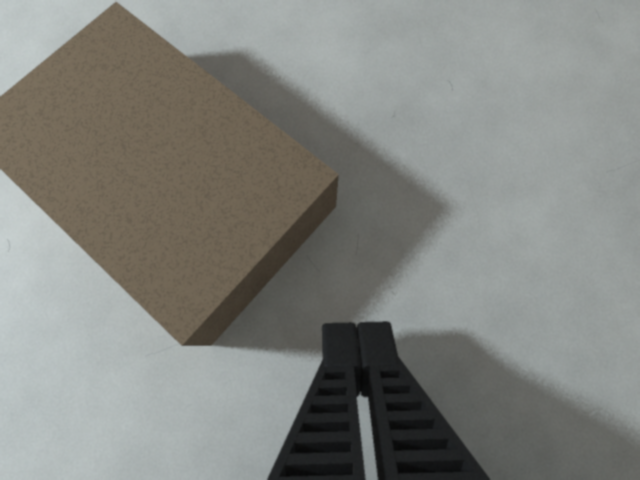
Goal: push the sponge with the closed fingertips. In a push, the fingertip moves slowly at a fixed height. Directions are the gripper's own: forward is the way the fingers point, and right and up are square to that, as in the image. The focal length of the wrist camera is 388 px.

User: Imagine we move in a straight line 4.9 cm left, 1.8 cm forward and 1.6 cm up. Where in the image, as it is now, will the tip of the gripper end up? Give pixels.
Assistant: (209, 269)

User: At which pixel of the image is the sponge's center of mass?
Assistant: (163, 171)

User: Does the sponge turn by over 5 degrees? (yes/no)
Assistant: yes

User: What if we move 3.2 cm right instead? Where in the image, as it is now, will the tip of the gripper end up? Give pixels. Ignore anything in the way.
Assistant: (453, 335)

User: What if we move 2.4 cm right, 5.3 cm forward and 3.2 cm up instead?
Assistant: (407, 176)

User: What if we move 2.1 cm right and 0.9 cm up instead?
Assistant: (423, 317)
